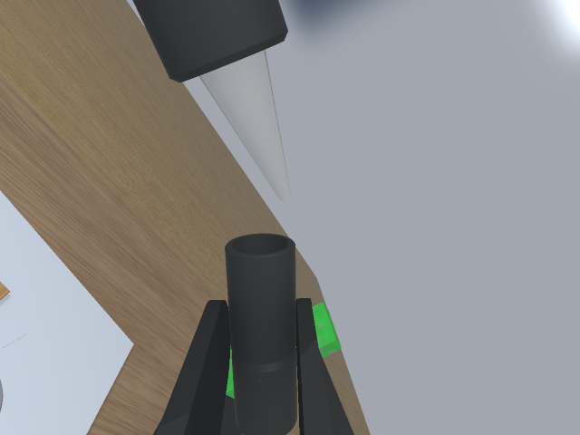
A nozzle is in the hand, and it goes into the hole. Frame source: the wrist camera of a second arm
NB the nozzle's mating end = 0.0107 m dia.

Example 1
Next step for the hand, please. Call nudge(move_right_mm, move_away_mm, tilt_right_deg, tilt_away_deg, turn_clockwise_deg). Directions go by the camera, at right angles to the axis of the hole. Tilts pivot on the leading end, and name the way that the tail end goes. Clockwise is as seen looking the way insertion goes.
nudge(-5.0, 11.7, 20, 10, 0)
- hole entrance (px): (260, 243)
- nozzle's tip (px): (285, 197)
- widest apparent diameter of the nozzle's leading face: 12 px
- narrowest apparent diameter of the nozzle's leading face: 5 px
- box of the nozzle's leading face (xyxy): [279, 194, 291, 200]
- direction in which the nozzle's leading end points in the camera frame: [0.34, 0.84, 0.42]
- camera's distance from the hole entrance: 8.0 cm
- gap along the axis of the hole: 12 mm
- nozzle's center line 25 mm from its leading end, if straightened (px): (282, 41)
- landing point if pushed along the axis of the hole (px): (286, 263)
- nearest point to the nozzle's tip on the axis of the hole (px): (258, 185)
